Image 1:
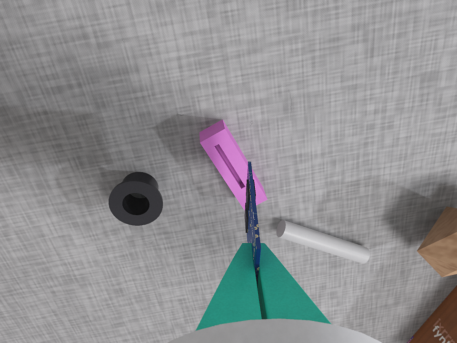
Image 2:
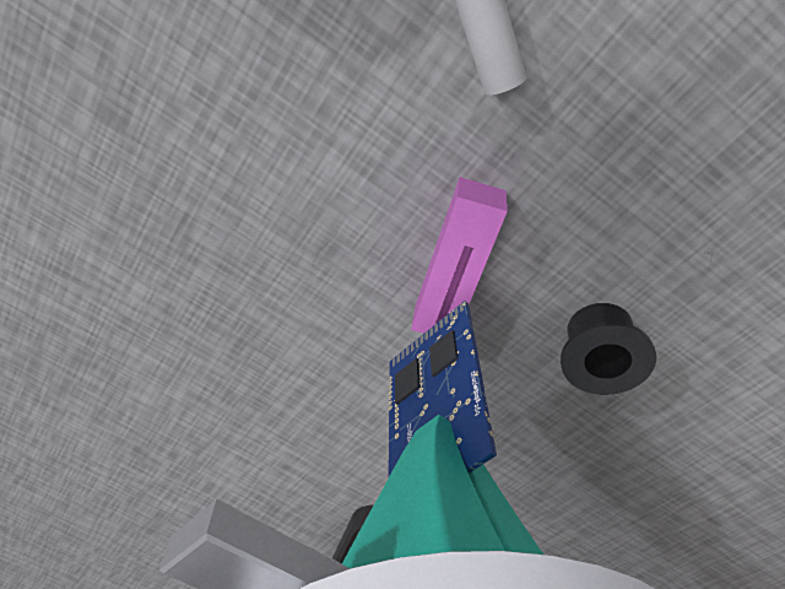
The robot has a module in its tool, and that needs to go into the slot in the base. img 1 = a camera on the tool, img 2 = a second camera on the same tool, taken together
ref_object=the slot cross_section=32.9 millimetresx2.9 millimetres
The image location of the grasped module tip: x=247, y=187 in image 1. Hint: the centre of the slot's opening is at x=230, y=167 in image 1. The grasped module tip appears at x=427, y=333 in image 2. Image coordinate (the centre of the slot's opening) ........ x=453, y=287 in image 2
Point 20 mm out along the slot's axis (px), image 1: x=234, y=184
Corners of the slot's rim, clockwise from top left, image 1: x=214, y=146, x=218, y=144, x=245, y=186, x=241, y=188
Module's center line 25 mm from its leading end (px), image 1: x=250, y=221
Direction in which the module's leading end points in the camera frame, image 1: [0.00, -0.56, 0.83]
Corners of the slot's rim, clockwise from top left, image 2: x=464, y=246, x=473, y=248, x=443, y=325, x=435, y=322
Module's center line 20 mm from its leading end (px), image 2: x=431, y=378
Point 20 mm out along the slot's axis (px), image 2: x=450, y=323
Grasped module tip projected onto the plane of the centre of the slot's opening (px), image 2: x=434, y=281
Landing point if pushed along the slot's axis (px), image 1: x=240, y=162

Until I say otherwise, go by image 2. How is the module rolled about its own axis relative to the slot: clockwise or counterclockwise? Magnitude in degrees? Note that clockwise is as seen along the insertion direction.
29.4 deg clockwise

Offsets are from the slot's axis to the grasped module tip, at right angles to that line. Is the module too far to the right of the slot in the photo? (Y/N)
N

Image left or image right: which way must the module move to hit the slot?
Image right

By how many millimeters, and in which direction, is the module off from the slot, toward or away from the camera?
2 mm toward the camera

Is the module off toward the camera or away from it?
toward

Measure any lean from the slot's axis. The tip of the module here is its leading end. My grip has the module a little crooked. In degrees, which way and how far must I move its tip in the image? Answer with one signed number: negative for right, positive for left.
-7.6°

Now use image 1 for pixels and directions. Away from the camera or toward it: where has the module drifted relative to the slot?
Toward it

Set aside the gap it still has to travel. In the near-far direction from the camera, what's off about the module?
It's too near the camera.

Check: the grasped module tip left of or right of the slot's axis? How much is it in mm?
7 mm right

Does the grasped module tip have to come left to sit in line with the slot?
Yes
